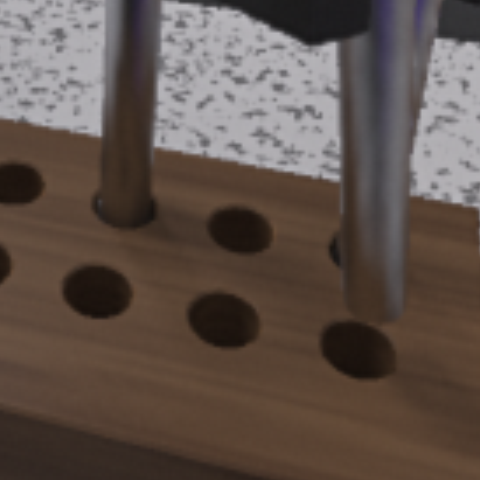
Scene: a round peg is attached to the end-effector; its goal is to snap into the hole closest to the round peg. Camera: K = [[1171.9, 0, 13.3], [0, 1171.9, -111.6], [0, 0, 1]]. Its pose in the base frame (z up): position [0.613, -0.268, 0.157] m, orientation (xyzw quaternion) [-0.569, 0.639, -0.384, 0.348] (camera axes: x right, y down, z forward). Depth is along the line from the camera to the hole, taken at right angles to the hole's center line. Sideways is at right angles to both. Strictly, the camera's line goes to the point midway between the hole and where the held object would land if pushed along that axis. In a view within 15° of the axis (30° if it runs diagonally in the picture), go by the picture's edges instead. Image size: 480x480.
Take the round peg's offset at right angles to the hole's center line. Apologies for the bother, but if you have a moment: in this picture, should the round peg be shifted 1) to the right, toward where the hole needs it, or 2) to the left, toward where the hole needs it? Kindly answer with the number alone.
2
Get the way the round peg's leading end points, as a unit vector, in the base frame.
[0.11, -0.18, -0.98]
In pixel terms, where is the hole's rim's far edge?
(364, 320)
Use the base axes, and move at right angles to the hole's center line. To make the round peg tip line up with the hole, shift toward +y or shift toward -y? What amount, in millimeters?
0 mm
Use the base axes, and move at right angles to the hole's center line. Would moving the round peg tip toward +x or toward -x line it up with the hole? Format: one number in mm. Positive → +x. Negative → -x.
+1
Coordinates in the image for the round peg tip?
(374, 297)
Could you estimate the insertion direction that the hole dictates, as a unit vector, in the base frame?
[0.00, 0.00, -1.00]
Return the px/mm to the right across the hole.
9.3
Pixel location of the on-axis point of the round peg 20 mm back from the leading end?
(375, 177)
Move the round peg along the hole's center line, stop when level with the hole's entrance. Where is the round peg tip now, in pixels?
(364, 354)
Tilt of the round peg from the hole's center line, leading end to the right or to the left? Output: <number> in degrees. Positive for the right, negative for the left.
+6.0
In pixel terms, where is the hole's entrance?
(359, 347)
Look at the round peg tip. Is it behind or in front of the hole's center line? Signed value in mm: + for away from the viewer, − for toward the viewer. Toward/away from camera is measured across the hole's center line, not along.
-1
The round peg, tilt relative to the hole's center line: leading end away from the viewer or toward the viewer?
away
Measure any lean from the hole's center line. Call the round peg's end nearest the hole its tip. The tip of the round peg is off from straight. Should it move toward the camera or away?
toward
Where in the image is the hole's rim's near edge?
(353, 375)
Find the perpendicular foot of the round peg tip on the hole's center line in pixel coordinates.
(369, 291)
